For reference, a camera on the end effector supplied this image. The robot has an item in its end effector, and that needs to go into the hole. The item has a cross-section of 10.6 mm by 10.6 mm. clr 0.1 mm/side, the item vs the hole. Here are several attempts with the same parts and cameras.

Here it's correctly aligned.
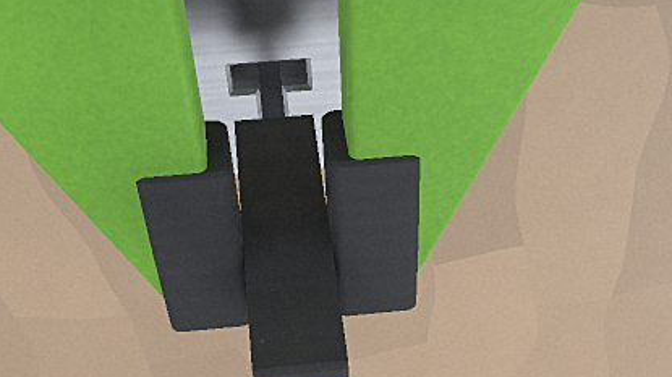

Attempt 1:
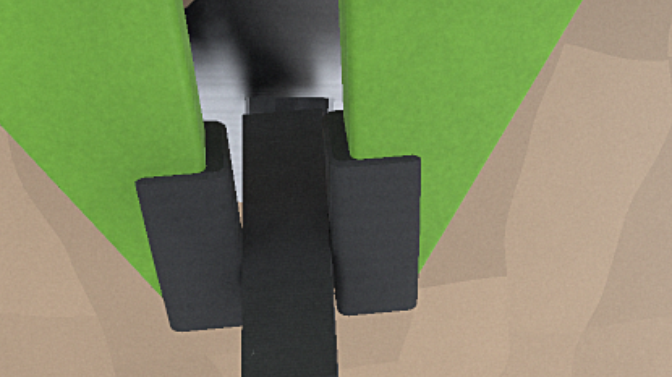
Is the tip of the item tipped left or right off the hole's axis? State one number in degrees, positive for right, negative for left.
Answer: 3
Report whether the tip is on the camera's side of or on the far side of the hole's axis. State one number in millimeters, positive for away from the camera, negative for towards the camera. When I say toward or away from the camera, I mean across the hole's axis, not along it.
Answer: -1.6
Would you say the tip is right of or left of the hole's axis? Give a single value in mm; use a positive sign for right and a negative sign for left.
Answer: -0.3
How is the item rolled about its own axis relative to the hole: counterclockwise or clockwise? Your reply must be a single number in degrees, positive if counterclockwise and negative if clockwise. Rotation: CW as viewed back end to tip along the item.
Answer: 9
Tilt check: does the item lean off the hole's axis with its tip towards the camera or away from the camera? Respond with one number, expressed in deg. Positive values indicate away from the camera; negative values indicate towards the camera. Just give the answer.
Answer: -1
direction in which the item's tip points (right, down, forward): [-0.07, -0.86, 0.51]

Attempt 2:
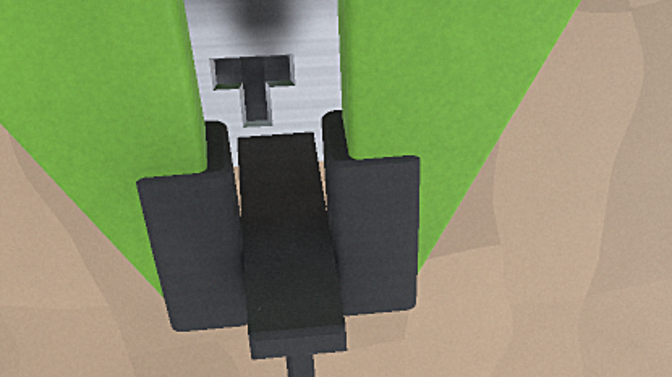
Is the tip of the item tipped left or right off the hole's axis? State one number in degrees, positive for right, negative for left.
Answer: 0
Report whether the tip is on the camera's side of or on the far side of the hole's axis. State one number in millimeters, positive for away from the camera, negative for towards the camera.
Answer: 2.4
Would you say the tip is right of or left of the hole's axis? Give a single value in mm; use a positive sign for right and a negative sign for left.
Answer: 2.3
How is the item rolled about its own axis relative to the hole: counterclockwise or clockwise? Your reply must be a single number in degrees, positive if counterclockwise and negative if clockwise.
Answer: 1
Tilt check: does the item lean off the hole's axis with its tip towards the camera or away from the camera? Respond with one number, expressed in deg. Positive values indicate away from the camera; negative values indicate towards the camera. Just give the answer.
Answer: 10
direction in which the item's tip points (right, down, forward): [-0.13, -0.70, 0.70]
